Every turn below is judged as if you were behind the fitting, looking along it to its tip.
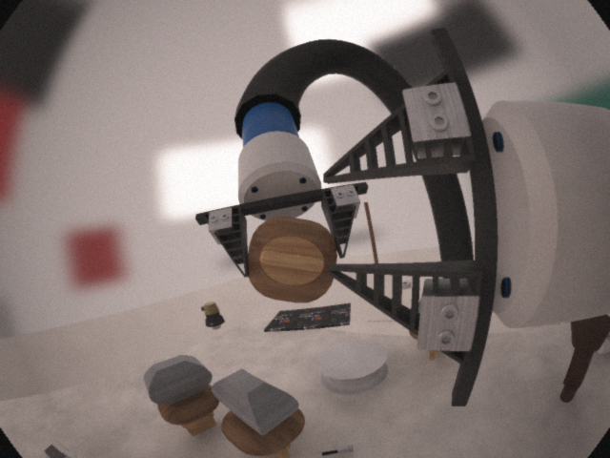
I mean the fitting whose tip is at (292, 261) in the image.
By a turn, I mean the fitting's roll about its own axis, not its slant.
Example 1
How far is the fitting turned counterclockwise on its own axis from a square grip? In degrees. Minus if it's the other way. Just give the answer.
20
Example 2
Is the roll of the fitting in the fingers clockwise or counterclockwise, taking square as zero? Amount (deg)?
counterclockwise, 20 deg
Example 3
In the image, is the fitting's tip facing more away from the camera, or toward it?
toward
